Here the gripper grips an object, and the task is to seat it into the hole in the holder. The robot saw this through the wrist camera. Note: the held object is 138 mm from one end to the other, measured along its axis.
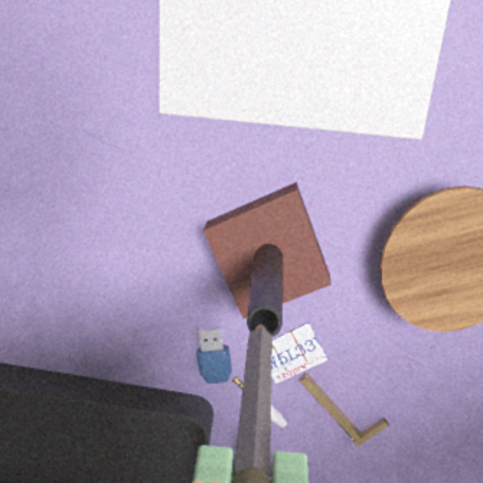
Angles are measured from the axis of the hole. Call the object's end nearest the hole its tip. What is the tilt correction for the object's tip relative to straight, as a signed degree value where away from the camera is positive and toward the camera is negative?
-5°
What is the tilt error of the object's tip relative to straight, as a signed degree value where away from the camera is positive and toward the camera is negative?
+5°
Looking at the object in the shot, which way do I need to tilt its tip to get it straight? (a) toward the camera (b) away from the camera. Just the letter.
a
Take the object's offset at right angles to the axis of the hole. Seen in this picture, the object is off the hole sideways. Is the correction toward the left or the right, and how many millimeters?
Toward the right, 1.4 mm
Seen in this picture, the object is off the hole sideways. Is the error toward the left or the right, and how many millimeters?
Toward the left, 1.4 mm
